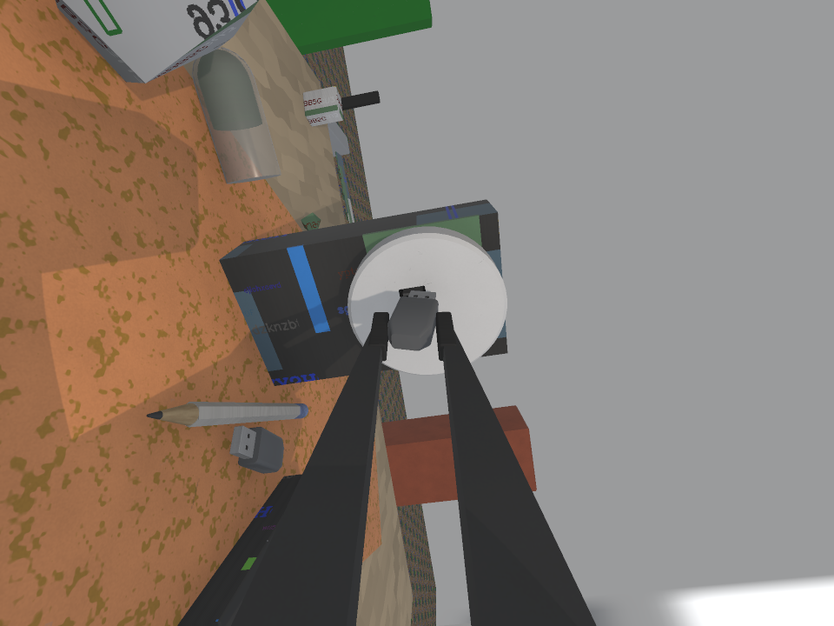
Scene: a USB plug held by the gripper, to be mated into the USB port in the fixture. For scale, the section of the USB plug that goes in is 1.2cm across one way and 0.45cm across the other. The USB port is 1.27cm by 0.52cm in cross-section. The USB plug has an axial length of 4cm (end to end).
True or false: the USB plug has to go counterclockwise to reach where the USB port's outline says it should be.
True.
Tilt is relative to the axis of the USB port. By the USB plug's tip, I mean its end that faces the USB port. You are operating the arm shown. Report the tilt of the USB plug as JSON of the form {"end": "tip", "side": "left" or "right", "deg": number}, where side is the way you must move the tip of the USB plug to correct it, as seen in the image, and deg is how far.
{"end": "tip", "side": "left", "deg": 10}
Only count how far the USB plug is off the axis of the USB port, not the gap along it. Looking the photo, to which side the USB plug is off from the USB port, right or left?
Right
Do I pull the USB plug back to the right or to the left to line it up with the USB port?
left
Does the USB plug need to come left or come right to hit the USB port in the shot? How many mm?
Left, 5.2 mm
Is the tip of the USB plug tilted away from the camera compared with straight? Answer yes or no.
no
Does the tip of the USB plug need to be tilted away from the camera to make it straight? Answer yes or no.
yes
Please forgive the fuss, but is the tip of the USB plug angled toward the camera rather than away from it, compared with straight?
Yes
